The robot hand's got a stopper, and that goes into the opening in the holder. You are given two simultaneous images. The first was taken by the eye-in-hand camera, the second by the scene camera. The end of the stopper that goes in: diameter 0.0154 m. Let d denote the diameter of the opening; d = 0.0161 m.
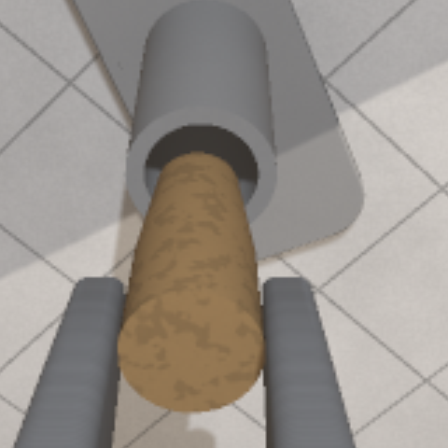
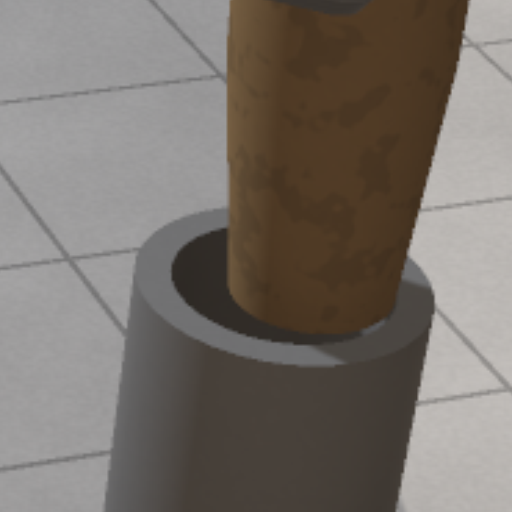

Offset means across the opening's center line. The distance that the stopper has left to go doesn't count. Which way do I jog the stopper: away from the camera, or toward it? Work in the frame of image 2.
away
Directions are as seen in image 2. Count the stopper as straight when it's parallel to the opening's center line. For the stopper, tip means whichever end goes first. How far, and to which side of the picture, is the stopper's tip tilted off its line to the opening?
2° to the right
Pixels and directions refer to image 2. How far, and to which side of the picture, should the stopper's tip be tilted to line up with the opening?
2° to the left
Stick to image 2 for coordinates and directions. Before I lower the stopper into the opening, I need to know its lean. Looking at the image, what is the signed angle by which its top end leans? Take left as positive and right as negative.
2°
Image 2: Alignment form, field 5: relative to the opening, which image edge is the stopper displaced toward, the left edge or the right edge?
Right edge
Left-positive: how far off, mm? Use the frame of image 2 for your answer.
-2.0 mm
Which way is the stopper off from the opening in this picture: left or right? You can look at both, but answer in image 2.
right
